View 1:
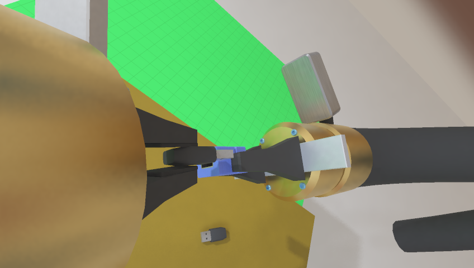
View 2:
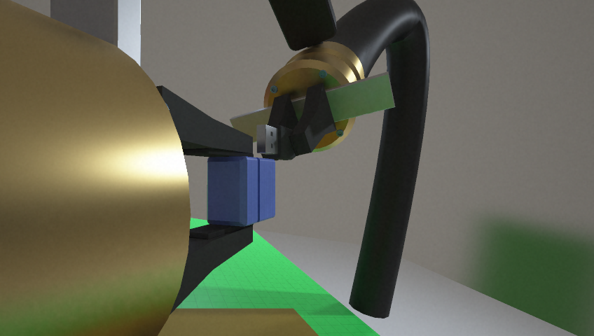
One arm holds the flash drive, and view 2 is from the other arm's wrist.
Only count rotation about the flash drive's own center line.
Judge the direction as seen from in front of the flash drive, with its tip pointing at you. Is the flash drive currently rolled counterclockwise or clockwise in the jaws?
Clockwise
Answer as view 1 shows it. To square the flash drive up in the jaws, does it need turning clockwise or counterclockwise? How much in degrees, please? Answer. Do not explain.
Clockwise, 10°
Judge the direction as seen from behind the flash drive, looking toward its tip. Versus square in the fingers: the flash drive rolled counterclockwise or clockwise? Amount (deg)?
Counterclockwise, 10°
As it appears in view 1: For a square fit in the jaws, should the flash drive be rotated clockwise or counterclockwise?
Clockwise
